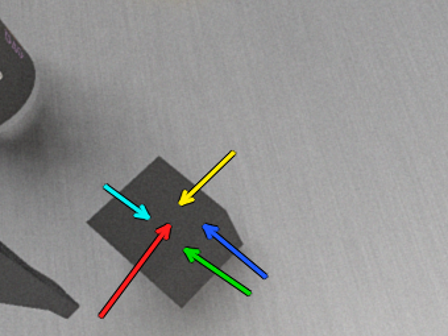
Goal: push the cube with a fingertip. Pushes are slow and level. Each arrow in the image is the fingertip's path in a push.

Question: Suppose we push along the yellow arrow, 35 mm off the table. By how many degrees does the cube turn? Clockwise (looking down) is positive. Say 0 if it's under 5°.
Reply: 0
